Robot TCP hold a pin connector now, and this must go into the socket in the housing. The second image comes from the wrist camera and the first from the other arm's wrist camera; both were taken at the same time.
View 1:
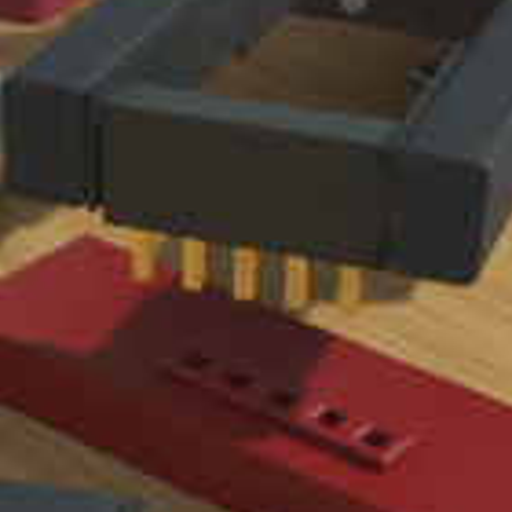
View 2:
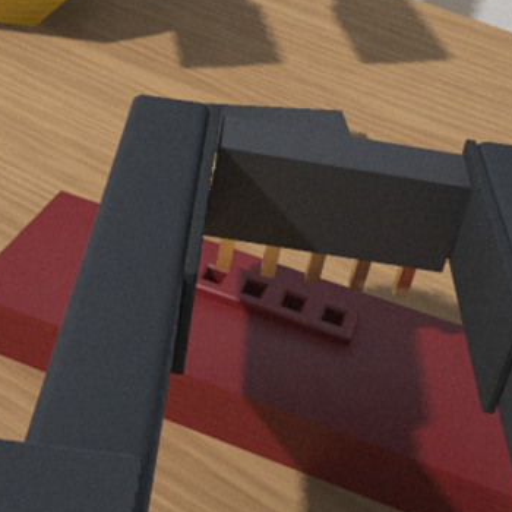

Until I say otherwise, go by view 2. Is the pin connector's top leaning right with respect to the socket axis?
yes
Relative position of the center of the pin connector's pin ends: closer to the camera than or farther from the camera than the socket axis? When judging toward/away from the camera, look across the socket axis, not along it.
closer
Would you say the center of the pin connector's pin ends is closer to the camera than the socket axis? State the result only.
yes
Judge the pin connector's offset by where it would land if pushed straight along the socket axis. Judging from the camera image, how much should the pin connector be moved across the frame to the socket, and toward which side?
10.2 mm toward the left
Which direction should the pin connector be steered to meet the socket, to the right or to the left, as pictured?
It should be steered to the left.
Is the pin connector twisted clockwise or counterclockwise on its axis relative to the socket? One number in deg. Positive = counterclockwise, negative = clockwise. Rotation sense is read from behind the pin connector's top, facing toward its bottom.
17
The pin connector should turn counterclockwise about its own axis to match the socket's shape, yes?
no
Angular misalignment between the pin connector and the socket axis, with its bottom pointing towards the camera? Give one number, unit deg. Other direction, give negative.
-2
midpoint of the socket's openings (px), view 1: [283, 396]
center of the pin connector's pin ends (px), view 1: [244, 295]
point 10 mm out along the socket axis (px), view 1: [287, 337]
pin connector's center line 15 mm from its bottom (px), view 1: [246, 201]
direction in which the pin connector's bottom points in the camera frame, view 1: [-0.02, 0.85, 0.52]
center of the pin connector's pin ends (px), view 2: [311, 278]
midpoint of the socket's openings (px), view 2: [253, 287]
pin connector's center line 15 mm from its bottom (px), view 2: [329, 214]
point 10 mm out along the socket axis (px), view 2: [260, 247]
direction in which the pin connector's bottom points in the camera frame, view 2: [-0.17, 0.85, 0.50]
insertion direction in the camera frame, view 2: [-0.14, 0.87, 0.48]
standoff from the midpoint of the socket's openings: 10.8 mm
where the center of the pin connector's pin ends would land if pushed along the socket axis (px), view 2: [302, 323]
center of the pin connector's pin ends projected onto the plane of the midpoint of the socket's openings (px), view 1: [241, 357]
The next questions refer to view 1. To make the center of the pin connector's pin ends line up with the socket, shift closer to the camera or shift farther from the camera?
closer
